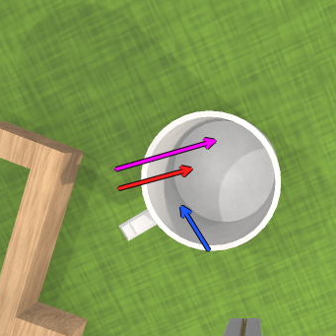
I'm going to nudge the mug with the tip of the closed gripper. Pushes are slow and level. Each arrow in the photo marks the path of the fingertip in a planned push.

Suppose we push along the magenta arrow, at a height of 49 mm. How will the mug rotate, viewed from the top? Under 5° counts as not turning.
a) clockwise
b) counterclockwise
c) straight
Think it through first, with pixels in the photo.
The push goes from (116, 169) to (213, 141).
In the photo, it goes mostly right.
The center of mass is at (213, 179). Projected to the push's height, it's at (210, 182).
The push's line passes above the center of mass.
Pushing right, above the center of mass, turns it clockwise.
Answer: a
